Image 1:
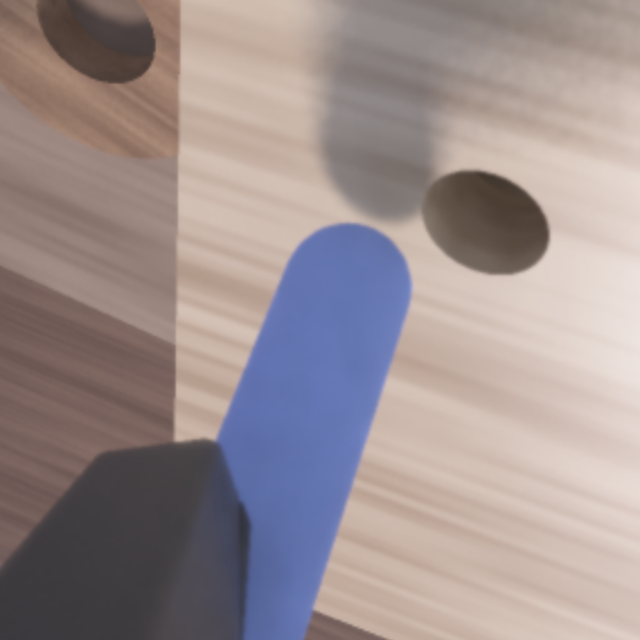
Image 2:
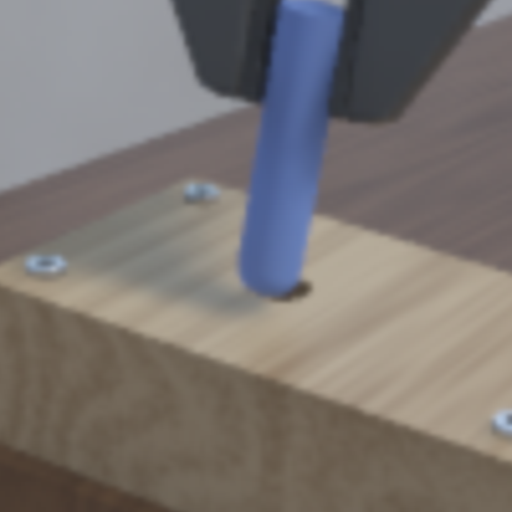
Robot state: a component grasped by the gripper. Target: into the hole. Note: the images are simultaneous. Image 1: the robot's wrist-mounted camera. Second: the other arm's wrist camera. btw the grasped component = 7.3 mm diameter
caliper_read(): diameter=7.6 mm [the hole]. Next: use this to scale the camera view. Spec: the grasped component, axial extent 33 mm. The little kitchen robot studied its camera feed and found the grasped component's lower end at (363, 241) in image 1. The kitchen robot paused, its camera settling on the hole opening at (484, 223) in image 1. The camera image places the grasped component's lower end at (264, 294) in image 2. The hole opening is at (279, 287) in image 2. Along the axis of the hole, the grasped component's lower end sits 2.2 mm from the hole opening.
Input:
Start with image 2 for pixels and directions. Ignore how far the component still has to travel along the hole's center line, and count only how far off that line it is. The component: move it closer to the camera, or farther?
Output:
Farther
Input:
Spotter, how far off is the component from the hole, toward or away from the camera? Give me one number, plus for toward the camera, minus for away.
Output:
+6.5 mm
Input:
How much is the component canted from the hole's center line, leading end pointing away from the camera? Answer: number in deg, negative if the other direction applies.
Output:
-2
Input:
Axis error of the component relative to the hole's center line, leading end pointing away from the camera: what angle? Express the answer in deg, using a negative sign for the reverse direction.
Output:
-2
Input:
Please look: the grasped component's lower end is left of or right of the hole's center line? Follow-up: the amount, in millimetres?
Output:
Left, 1.7 mm
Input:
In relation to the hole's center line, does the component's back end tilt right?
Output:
Yes
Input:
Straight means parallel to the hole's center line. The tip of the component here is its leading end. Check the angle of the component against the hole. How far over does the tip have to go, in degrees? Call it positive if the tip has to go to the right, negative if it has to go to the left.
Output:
+8°
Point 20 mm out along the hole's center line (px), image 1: (358, 486)
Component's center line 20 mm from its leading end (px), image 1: (256, 538)
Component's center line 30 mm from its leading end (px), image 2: (310, 37)
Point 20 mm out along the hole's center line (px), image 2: (284, 125)
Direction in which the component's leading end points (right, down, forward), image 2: [-0.23, 0.88, 0.42]
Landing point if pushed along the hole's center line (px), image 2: (264, 311)
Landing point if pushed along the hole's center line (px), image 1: (376, 218)
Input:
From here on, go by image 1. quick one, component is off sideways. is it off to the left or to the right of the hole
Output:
to the left
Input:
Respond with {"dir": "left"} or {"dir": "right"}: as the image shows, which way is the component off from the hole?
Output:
{"dir": "left"}
